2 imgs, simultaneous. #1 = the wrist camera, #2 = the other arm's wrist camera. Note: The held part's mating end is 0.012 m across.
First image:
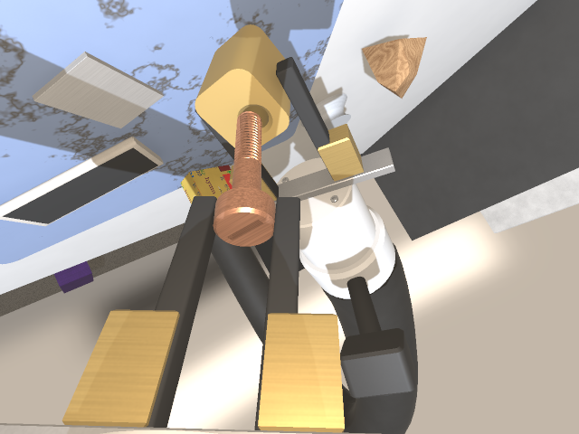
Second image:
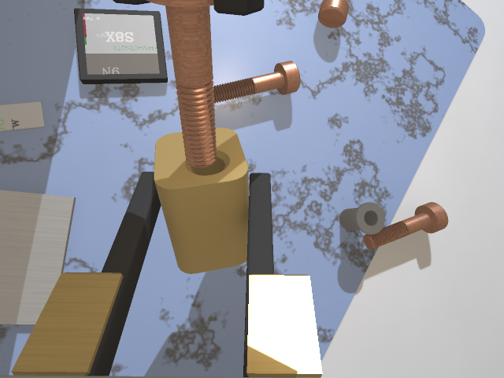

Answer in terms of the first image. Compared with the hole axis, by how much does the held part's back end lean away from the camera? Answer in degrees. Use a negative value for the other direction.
+1
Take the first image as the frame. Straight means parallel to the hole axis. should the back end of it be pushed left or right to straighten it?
left
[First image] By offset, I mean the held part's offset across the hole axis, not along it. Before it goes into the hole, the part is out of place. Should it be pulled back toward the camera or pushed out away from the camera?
Pulled back
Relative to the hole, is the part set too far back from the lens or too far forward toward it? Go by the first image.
Too far back from the lens, 0.7 mm.
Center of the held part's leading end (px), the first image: (249, 120)
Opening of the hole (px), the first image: (255, 120)
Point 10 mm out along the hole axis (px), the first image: (252, 132)
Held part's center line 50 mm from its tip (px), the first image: (246, 197)
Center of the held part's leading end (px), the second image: (201, 158)
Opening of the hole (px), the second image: (207, 161)
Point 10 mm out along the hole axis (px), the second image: (204, 139)
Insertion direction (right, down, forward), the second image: [0.01, 0.77, 0.64]
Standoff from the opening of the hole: 0.6 mm
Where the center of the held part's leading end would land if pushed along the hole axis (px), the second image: (201, 160)
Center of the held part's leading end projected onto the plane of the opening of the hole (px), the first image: (249, 120)
